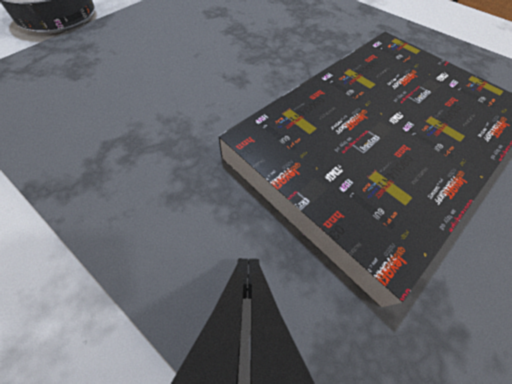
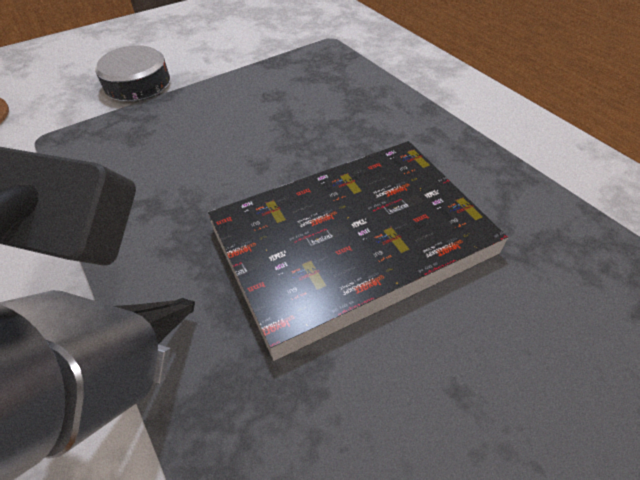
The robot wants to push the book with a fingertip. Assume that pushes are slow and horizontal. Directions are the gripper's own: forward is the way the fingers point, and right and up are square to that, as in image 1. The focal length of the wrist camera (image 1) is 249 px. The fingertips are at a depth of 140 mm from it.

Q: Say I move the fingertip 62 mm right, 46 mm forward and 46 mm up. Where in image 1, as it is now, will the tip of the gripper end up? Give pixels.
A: (340, 174)

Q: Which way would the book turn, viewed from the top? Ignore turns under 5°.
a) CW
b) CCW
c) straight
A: c
